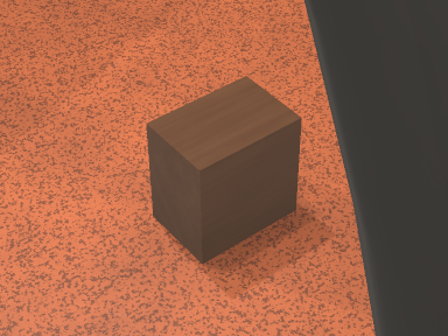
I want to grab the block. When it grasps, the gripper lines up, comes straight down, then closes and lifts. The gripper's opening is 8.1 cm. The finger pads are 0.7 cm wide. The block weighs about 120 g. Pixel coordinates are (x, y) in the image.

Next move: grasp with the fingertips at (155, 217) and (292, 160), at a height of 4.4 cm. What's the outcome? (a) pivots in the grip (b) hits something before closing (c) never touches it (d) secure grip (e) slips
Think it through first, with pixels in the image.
Way in: a finger hits the block at (291, 122).
Answer: b
